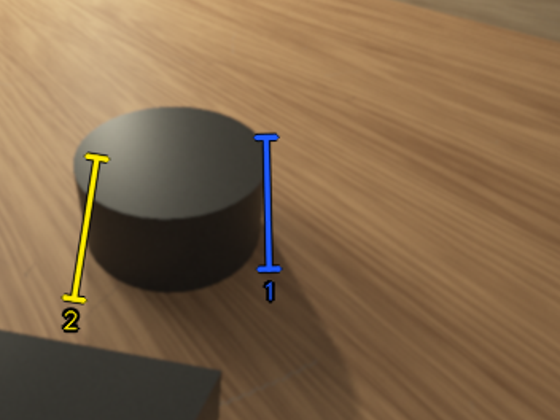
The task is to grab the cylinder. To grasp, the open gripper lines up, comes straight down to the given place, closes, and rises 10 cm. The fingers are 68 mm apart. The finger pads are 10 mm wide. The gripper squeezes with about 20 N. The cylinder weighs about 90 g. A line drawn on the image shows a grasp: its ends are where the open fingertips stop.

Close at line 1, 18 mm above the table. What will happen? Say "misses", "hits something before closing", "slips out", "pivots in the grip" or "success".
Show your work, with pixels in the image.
Open fingertips: [269, 269] and [266, 137]
Way in: clear.
The fingers overlap it by 13 mm from their tips.
They meet a corner or a slope.
That's too steep for friction to hold.
Answer: slips out
